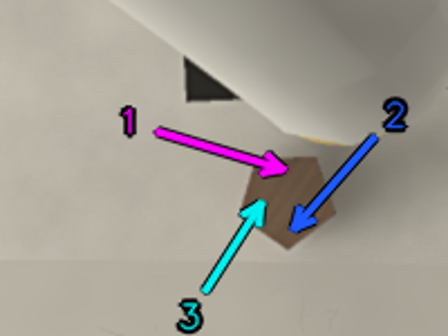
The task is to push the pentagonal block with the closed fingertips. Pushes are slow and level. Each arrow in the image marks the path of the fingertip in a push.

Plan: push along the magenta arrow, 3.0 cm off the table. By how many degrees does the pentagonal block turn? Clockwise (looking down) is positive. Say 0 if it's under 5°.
37
